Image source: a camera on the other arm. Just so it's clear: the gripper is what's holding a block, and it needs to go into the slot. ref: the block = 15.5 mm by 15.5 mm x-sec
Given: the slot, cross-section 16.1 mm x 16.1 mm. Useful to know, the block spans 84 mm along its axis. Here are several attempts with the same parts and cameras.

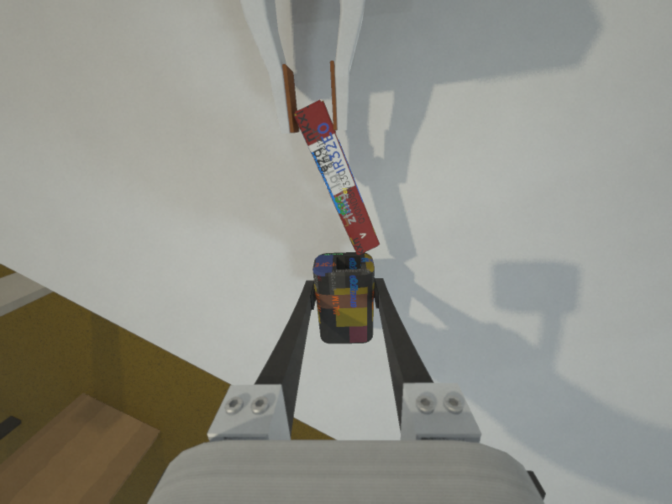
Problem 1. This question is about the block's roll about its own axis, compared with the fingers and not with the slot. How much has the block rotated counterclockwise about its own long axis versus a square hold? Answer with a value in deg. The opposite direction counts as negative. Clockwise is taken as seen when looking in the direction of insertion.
+11
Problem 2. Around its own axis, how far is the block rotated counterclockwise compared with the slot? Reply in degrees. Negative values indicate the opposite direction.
+11
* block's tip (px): [366, 246]
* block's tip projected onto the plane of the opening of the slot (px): [366, 258]
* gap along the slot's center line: 9.0 mm

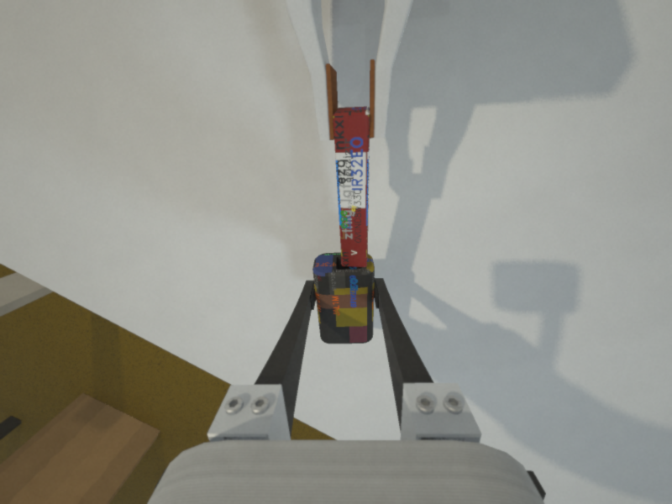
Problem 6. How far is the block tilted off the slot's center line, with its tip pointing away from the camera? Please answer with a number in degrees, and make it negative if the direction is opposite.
+8
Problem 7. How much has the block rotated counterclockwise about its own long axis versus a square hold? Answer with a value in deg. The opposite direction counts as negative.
0
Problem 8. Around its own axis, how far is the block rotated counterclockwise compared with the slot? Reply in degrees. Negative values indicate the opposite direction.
-6
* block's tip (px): [355, 259]
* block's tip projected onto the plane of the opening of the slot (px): [355, 262]
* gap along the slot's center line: 2.3 mm

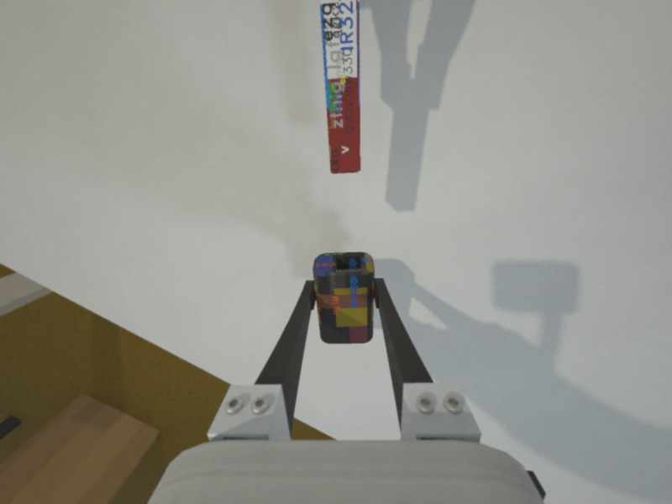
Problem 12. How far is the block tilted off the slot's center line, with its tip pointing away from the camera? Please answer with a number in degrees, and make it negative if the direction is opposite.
0
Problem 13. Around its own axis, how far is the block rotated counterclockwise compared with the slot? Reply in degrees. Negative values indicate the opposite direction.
0
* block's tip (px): [345, 170]
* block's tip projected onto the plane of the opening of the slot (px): [348, 262]
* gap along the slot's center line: 57.3 mm
